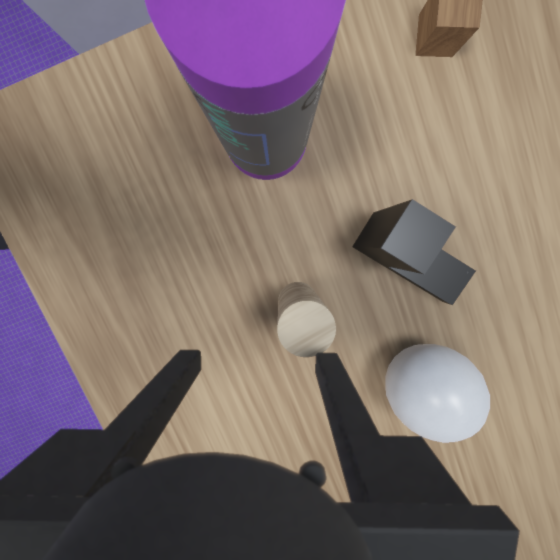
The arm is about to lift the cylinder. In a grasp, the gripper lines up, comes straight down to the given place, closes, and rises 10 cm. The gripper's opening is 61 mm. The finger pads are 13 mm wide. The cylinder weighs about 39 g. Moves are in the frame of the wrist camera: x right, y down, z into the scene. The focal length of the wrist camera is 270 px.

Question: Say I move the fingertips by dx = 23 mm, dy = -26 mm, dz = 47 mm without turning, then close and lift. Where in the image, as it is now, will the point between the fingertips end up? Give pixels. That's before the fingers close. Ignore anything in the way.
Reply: (296, 304)

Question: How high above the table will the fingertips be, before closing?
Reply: 35 mm

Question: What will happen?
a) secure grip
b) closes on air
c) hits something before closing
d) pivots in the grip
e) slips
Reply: a

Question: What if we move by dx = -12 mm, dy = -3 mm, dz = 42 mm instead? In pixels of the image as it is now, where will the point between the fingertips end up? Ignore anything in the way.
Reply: (245, 338)

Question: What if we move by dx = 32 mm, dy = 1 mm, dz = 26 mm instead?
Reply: (312, 351)

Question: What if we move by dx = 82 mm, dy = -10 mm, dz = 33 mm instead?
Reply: (387, 332)

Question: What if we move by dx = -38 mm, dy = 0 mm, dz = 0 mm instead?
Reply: (187, 362)
